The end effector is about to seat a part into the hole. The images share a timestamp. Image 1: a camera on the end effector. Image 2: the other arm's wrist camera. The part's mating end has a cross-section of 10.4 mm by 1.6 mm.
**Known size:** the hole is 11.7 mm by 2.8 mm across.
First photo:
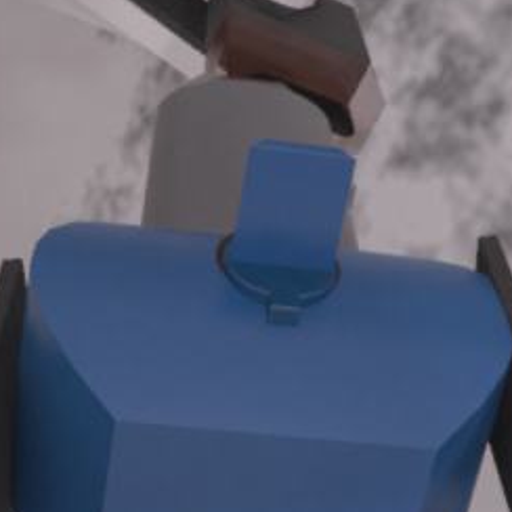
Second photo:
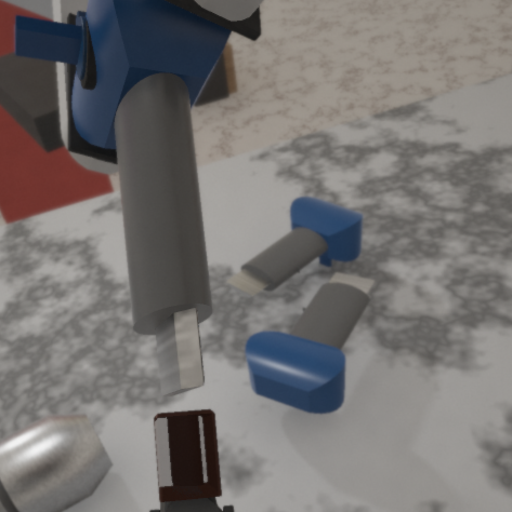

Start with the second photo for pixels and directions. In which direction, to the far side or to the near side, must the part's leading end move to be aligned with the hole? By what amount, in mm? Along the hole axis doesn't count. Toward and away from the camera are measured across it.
5 mm to the far side

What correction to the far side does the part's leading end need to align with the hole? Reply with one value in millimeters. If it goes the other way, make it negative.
+5

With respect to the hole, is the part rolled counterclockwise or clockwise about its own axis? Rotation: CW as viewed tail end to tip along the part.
Counterclockwise

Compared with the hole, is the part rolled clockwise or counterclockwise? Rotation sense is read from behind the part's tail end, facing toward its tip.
Counterclockwise

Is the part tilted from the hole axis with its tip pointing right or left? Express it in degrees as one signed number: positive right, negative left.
+1.3

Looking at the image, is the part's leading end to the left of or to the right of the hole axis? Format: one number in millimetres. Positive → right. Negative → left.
0
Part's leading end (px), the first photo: (241, 86)
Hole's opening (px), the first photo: (295, 101)
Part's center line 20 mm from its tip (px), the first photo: (249, 219)
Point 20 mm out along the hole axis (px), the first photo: (316, 238)
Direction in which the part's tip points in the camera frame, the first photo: [-0.06, -0.32, 0.95]
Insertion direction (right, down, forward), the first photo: [-0.06, -0.34, 0.94]
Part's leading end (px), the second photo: (178, 392)
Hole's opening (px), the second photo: (180, 414)
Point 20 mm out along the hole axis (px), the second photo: (166, 230)
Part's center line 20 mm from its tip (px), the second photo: (158, 192)
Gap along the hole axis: 2 mm
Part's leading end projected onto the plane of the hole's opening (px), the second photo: (180, 412)
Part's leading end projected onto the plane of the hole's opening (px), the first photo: (241, 76)
